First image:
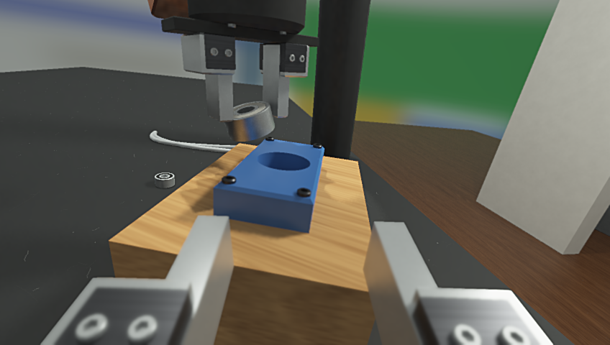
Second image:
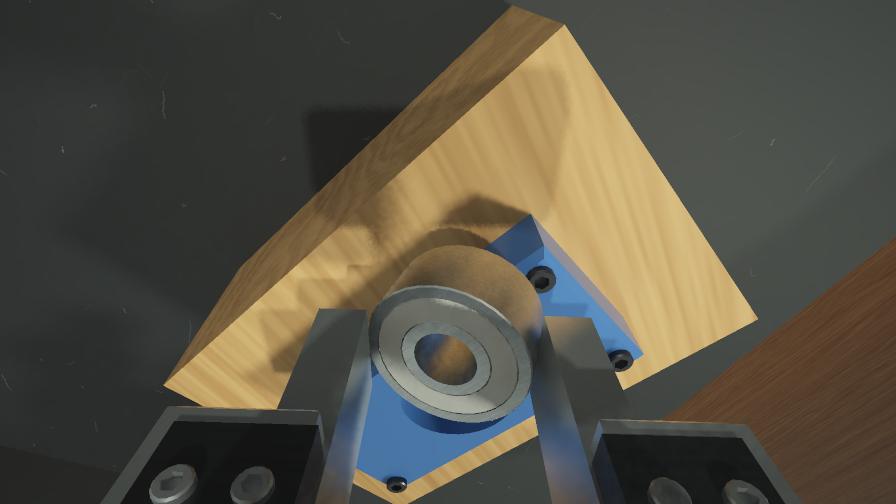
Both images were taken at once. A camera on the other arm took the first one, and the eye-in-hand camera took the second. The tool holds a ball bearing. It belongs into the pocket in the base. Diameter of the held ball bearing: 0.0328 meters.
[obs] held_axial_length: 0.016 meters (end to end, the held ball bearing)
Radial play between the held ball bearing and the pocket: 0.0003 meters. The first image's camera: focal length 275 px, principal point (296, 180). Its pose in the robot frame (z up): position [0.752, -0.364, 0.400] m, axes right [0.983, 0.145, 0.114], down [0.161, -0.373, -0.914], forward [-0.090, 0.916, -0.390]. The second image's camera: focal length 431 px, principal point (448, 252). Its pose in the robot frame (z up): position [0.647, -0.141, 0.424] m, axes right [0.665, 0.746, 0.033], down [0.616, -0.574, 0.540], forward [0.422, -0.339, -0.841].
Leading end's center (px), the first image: (252, 130)
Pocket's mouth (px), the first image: (283, 160)
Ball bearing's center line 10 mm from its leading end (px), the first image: (248, 117)
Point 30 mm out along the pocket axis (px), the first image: (288, 111)
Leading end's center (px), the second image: (467, 312)
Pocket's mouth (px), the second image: (458, 398)
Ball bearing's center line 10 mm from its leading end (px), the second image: (453, 341)
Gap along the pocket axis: 8.8 mm
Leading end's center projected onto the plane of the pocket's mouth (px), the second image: (464, 287)
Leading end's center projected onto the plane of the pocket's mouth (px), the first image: (251, 142)

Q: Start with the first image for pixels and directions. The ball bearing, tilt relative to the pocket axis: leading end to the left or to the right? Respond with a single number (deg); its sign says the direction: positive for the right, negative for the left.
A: +18

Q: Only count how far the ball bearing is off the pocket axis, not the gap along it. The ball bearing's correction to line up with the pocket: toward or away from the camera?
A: Toward

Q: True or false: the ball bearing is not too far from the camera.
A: False

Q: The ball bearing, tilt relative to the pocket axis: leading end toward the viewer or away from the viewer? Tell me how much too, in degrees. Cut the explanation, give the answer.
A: 9° away

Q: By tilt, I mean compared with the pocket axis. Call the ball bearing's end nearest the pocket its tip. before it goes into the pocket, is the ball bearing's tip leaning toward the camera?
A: no

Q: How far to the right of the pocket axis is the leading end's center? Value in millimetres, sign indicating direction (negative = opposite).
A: -22.1

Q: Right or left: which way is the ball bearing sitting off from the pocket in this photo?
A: left

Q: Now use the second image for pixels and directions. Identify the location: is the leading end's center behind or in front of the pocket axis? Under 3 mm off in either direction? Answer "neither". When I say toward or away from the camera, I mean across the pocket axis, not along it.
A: In front

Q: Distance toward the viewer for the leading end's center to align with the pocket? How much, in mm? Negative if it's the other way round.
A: -39.3
